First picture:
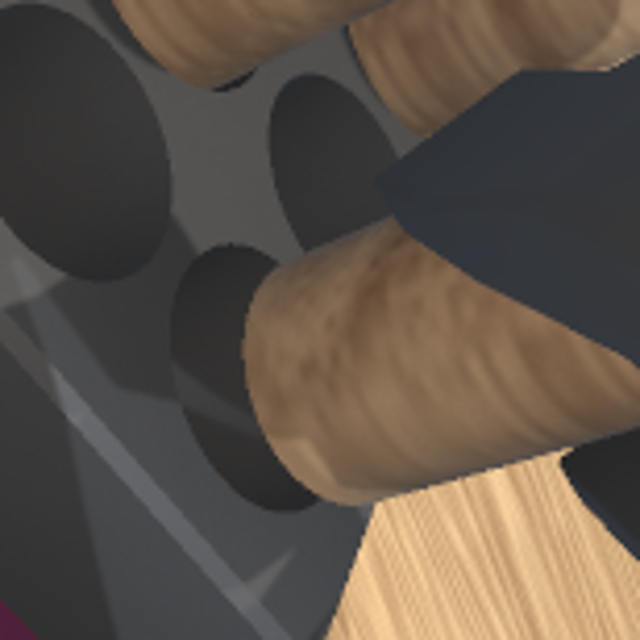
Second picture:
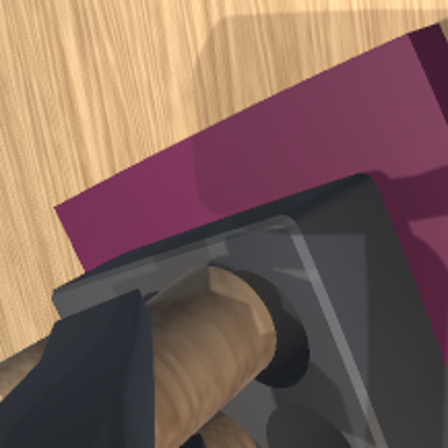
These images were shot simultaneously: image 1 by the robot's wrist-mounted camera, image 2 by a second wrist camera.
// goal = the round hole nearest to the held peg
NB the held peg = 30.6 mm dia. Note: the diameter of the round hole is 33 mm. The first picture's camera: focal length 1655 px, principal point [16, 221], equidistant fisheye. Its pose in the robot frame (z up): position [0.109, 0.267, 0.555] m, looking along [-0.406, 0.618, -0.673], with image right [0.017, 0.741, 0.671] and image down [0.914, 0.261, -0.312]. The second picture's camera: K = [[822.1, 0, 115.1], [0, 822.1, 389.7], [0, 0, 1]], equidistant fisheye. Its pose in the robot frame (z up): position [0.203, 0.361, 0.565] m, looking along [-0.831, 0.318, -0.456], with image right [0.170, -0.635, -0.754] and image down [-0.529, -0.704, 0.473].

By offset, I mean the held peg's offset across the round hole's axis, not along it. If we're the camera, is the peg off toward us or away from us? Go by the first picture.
away from us
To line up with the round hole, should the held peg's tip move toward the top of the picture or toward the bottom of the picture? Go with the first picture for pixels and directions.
up
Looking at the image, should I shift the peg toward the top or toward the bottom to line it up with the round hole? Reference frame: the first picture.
Shift it toward the top of the image.
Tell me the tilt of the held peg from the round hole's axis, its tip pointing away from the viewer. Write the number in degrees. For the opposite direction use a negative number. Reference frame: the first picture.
7
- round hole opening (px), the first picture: [264, 376]
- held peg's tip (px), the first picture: [327, 382]
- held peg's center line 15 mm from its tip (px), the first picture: [420, 350]
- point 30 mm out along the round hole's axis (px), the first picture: [474, 304]
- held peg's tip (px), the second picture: [228, 317]
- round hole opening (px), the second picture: [258, 330]
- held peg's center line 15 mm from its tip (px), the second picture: [192, 348]
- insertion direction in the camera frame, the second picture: [0.75, -0.47, 0.46]
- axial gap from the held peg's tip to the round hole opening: 4 mm
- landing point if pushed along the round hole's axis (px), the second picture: [240, 310]
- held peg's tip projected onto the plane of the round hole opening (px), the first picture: [300, 391]
